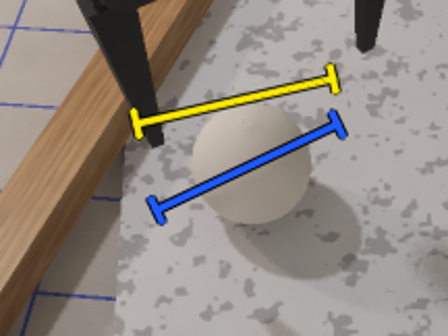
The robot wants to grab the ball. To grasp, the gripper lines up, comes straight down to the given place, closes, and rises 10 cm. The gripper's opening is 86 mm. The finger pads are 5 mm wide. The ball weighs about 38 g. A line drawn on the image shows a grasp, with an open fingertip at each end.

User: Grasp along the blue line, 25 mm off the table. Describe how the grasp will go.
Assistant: It's held firmly, and lifts cleanly.
